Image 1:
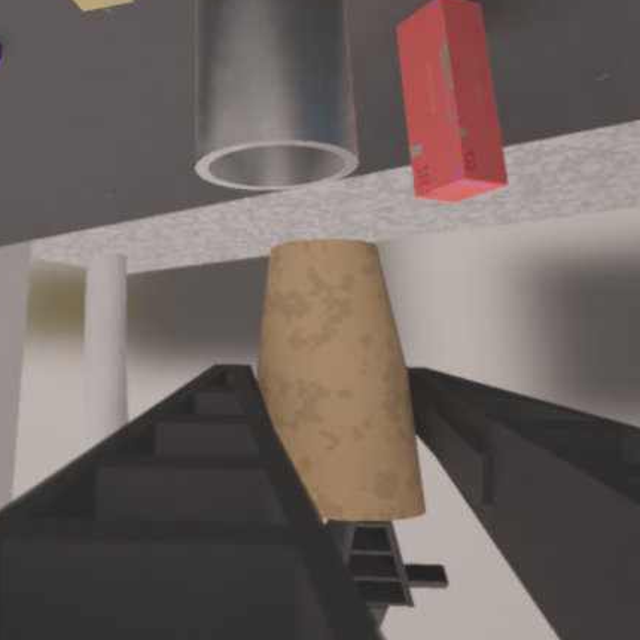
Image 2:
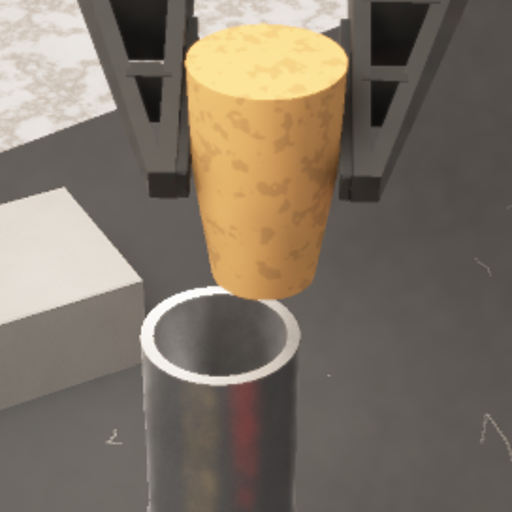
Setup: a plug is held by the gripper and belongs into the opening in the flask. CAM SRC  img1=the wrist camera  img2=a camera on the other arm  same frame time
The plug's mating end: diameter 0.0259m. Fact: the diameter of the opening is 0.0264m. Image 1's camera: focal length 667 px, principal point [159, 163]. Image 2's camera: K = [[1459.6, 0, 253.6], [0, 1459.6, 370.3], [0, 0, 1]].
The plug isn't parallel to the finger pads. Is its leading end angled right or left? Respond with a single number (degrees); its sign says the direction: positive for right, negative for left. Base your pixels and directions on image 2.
0
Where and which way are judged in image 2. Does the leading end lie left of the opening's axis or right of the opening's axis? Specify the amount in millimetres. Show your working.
Leading end at [263, 269], opening at [220, 333]
Gap along the axis ≈ 15.9 mm
Pushed straight in, it lands at [262, 336]
Its miss has a component of 42.4 px right
Scale that way ≈ 5.11 px/mm
Offset = 42.4 / 5.11 = 8.3 mm
=> 8.3 mm right
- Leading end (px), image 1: [322, 249]
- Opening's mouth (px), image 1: [275, 168]
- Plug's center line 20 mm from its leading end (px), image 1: [329, 359]
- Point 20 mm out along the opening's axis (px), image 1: [279, 270]
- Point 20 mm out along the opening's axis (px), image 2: [219, 249]
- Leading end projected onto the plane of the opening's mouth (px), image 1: [317, 169]
